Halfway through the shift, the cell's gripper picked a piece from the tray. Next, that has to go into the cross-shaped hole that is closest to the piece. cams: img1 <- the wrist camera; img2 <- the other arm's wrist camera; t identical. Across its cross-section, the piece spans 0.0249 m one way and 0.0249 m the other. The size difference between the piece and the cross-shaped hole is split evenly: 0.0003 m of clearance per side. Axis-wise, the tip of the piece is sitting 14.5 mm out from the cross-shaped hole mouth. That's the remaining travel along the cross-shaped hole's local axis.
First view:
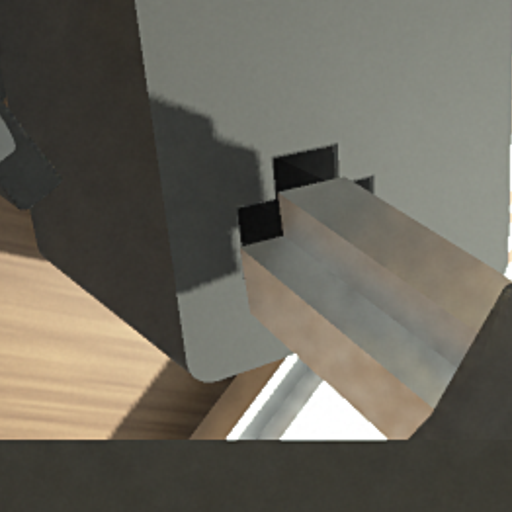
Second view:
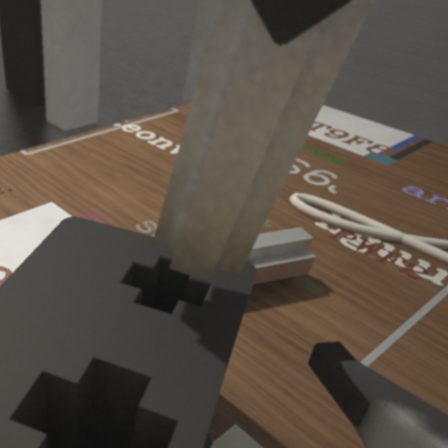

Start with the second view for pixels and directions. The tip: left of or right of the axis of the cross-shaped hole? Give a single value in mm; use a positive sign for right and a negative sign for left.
7

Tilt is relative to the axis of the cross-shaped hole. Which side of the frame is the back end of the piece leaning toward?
Right

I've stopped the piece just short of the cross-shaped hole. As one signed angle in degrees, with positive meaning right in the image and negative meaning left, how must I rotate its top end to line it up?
-6°

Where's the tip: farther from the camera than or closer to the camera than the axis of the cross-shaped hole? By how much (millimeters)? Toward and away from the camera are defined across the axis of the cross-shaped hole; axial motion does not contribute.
Closer, 2 mm

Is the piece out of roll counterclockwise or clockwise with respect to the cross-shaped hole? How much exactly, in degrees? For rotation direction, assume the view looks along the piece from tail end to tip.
Counterclockwise, 3°

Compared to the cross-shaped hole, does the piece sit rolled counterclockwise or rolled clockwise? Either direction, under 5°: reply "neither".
neither
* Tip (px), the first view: [320, 259]
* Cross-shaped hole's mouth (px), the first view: [310, 225]
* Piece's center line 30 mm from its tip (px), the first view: [420, 335]
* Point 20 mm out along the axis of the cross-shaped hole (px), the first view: [379, 261]
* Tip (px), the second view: [198, 250]
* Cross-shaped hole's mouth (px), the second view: [166, 283]
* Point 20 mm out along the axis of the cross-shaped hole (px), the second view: [177, 225]
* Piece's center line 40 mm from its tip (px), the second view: [258, 93]
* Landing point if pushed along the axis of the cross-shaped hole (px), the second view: [188, 290]
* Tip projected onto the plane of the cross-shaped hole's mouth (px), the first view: [272, 232]

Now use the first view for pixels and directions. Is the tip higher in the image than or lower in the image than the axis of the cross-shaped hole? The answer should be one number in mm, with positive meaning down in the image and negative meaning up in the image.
4

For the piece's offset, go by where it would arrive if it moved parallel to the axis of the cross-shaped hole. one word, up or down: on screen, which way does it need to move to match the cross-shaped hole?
up
